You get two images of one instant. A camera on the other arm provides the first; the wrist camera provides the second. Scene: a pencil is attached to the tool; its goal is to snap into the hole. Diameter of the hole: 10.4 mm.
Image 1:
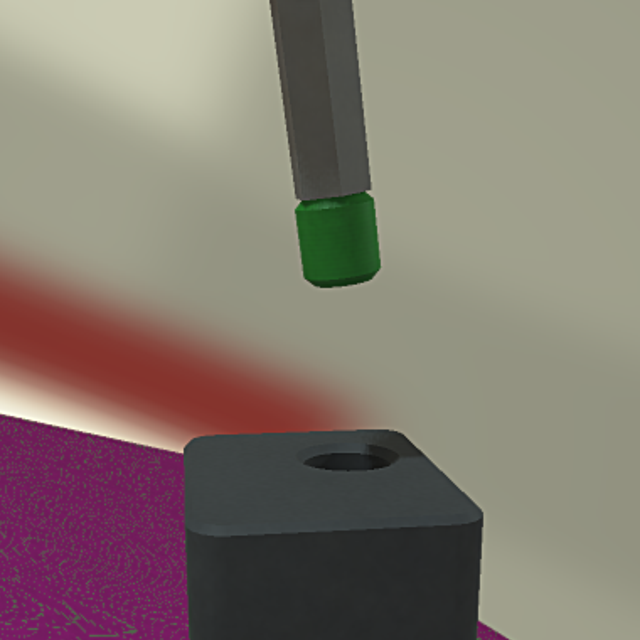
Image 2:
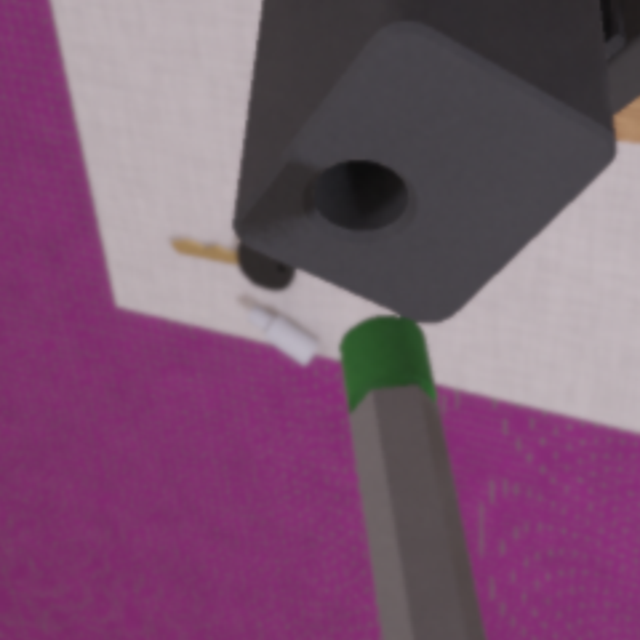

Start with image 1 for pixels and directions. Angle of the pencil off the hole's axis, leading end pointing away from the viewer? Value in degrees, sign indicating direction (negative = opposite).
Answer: 6
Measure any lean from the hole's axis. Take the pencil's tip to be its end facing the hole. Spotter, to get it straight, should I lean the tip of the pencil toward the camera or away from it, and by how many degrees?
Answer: Toward the camera, 6°
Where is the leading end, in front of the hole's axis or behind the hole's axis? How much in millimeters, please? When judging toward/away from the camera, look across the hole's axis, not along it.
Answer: 3.4 mm in front
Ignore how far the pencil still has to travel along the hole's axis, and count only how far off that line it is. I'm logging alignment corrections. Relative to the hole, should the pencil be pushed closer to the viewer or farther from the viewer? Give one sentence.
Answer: It should be pushed farther from the viewer.
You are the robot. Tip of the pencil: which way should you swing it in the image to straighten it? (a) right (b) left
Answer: b
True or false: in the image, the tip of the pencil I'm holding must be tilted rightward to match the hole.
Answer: False
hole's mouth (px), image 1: (347, 456)
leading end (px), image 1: (343, 281)
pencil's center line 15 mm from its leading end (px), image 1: (326, 136)
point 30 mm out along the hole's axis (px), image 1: (350, 193)
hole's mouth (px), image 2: (360, 202)
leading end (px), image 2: (381, 336)
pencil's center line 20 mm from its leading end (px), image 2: (411, 508)
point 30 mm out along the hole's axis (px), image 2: (348, 424)
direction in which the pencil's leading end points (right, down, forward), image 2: [-0.16, -0.79, 0.60]
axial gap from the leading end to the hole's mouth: 20.7 mm
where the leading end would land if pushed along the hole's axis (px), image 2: (386, 189)
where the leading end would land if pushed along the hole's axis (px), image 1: (341, 464)
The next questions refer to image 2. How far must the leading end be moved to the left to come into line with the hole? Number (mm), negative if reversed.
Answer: 2.7
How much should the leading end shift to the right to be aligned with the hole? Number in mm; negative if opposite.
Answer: -2.7
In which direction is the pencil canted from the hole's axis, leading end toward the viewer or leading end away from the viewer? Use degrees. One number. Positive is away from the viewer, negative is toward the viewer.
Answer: -1
